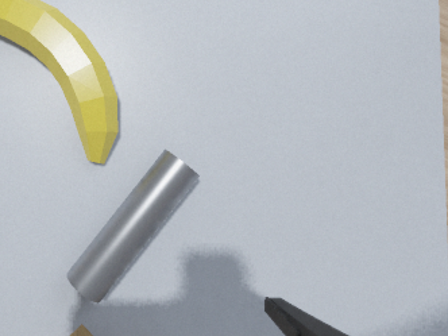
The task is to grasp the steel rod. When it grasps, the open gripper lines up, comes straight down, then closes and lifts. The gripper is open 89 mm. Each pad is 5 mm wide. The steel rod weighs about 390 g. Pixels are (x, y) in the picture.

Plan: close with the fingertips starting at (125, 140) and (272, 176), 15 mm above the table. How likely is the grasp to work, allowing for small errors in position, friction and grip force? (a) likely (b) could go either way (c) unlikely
c
